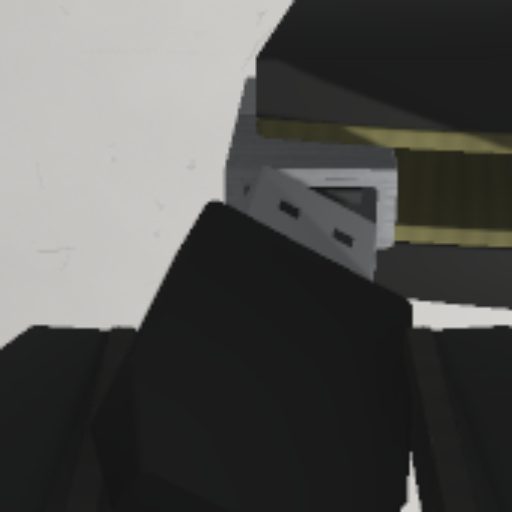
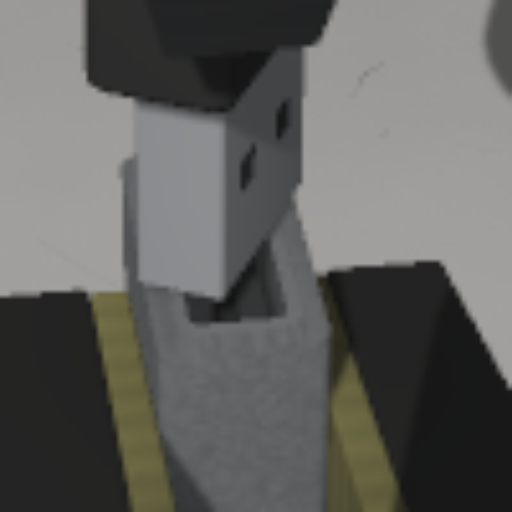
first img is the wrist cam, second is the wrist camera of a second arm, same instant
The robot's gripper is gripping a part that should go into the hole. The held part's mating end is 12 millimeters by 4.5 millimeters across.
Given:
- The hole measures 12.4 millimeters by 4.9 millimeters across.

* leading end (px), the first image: [310, 212]
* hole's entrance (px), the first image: [310, 208]
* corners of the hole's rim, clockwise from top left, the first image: [243, 184], [378, 186], [375, 231], [244, 229]
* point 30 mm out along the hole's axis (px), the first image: [302, 430]
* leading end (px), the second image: [221, 233]
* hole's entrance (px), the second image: [221, 244]
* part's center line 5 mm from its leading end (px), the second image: [222, 146]
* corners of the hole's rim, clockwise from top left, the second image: [158, 175], [251, 168], [289, 317], [189, 326]
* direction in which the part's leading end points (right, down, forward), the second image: [0.04, 0.89, 0.46]
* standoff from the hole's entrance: 0.7 mm
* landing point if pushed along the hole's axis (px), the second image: [221, 245]
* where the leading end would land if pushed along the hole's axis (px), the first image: [310, 208]
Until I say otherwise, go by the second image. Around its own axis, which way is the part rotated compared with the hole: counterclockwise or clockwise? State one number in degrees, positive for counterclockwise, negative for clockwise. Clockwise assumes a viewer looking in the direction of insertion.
-28
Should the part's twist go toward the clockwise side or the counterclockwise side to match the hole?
counterclockwise
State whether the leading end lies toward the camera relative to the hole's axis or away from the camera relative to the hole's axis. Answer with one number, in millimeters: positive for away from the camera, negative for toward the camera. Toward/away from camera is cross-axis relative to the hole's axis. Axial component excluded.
0.0
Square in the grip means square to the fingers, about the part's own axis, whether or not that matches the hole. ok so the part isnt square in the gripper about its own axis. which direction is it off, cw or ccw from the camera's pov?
cw
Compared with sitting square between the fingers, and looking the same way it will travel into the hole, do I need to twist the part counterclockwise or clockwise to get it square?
counterclockwise
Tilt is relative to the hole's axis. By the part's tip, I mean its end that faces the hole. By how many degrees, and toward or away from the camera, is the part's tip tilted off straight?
6 degrees, toward the camera.
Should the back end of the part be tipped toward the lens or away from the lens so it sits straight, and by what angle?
Toward the lens, 6°
